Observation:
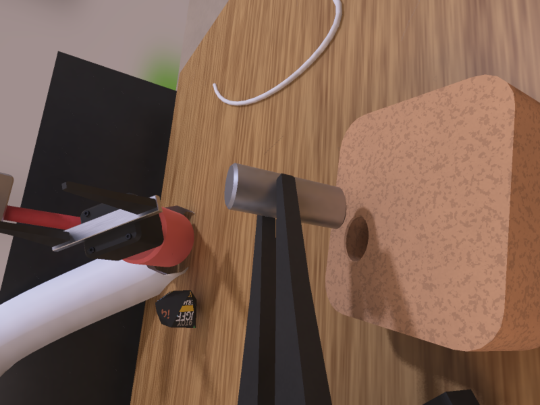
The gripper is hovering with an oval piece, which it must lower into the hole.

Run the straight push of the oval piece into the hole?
No. Tilt the oval piece's back end 7 degrees toward the camera, pivoting on its tip. Roll it 20 degrees clockwise, as seen from its back end. Move the oval piece 9.8 mm down in the image and 1.3 mm toward the camera. Then slide it straight in.
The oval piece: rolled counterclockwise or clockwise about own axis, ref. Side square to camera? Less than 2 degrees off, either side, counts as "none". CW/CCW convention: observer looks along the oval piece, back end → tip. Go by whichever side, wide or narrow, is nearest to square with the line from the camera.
counterclockwise
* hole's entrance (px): (355, 238)
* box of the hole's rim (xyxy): [344, 216, 367, 261]
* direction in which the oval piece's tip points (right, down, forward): [0.91, 0.18, 0.37]
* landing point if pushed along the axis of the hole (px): (358, 212)
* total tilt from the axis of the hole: 7 degrees
